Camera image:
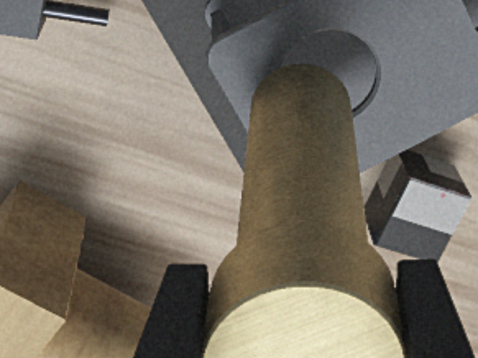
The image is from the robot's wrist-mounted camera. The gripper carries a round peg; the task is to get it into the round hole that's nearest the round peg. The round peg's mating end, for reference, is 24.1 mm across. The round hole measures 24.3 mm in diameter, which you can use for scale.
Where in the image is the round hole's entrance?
(329, 77)

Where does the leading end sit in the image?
(301, 105)

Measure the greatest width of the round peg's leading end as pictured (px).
86 px

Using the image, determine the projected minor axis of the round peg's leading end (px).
77 px

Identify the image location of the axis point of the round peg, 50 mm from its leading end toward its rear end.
(302, 245)

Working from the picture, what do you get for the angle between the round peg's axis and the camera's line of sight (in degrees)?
30°

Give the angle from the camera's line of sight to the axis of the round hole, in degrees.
28°

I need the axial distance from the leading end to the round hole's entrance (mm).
2 mm

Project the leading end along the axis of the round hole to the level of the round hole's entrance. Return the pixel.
(299, 100)

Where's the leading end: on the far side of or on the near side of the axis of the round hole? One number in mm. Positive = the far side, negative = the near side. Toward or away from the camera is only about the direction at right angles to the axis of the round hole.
4

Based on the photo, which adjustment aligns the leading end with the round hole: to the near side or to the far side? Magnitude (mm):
near side, 4 mm

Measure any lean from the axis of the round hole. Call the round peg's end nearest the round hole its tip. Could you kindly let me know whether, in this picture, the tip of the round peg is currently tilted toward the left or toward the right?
The tip is tilted toward the right.

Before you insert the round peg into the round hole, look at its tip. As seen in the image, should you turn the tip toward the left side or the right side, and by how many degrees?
The left side, 7 degrees
